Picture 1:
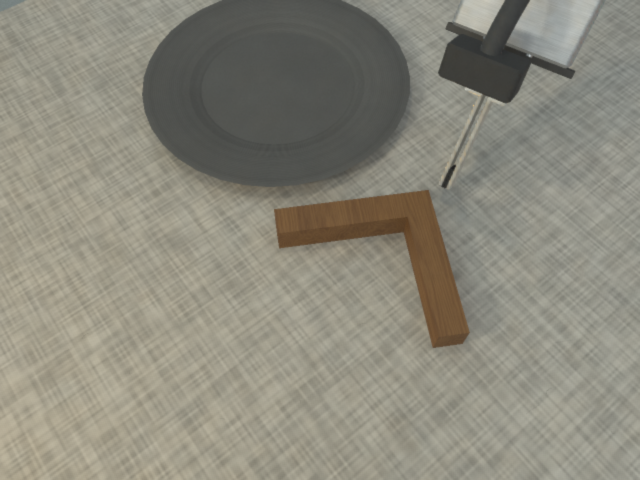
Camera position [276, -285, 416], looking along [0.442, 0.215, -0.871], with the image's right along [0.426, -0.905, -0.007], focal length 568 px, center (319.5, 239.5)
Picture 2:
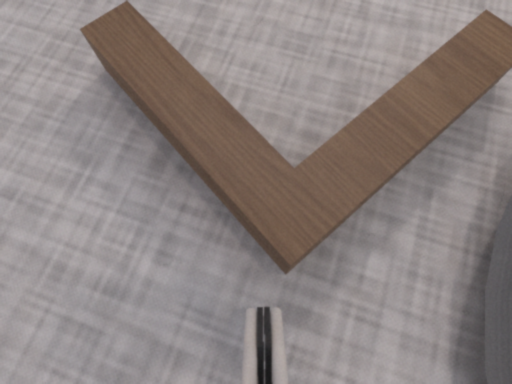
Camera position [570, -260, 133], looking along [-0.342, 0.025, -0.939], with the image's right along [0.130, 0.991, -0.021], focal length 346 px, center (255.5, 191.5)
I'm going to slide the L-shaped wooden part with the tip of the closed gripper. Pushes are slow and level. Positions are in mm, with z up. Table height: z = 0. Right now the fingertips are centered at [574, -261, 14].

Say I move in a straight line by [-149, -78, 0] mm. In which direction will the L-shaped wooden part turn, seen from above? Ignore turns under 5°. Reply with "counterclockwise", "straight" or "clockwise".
straight
